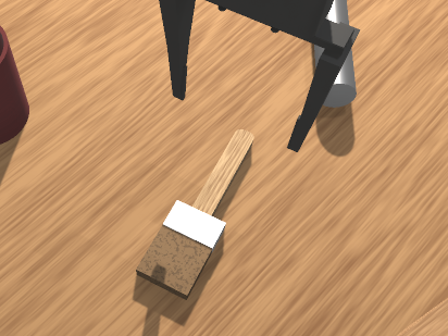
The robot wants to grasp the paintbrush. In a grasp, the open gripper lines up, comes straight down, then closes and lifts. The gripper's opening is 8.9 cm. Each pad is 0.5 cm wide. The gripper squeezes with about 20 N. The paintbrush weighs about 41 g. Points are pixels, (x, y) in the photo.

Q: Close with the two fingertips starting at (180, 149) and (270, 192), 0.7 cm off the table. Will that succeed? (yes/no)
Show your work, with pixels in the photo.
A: Way in: clear.
The fingers overlap it by 0.5 cm from their tips.
Width at the pads: 1.7 cm
Once gripped, the pads press on it head-on.
Weight: about 41 g
Center of mass: (198, 218), 5.3 cm horizontally from the middle of where it's gripped
The pads can hold that.
Answer: yes
